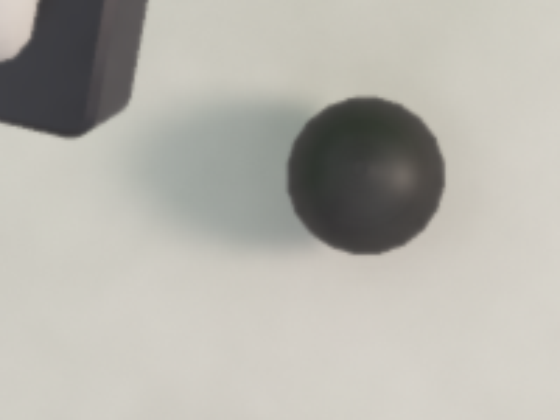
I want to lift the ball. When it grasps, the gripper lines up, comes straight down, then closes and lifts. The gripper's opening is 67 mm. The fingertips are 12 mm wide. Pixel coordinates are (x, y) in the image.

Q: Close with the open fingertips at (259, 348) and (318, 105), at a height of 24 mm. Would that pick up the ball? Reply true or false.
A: false
